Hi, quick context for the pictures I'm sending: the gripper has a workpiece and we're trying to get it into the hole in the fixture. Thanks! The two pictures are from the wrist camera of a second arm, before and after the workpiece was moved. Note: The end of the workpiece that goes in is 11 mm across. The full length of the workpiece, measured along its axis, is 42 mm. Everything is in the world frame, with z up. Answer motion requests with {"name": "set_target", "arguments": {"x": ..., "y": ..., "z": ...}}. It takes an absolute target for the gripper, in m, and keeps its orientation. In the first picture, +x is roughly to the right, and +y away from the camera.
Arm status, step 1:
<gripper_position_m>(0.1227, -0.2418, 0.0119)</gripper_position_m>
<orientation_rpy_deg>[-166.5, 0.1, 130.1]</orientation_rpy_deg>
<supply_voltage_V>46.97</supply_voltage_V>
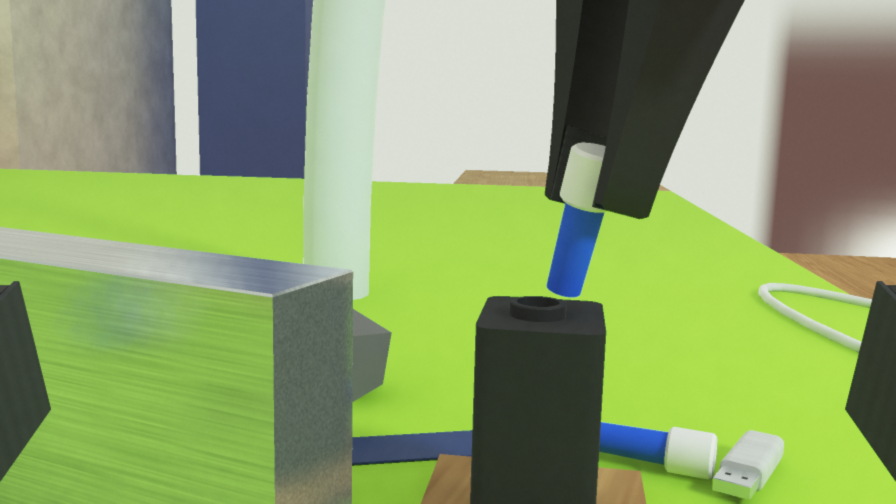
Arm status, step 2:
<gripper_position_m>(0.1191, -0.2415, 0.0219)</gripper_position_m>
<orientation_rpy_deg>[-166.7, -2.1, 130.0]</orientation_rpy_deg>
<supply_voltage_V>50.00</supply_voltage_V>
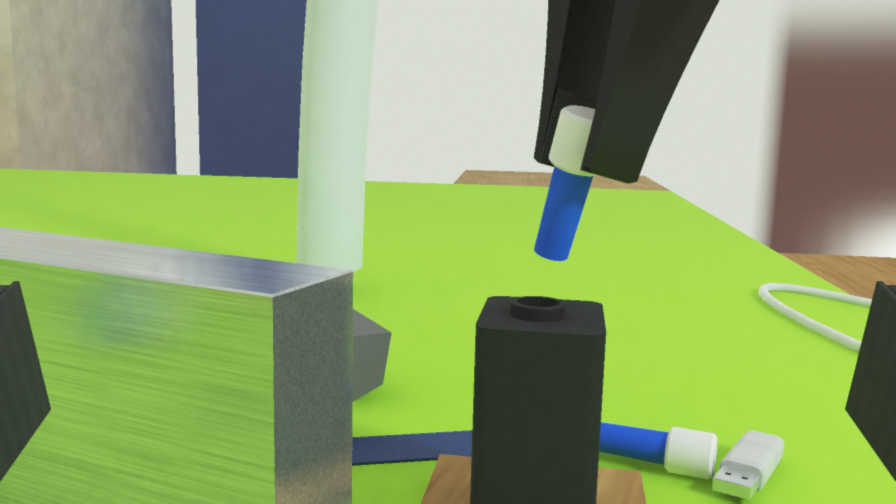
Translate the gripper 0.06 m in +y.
{"name": "set_target", "arguments": {"x": 0.1191, "y": -0.1815, "z": 0.0219}}
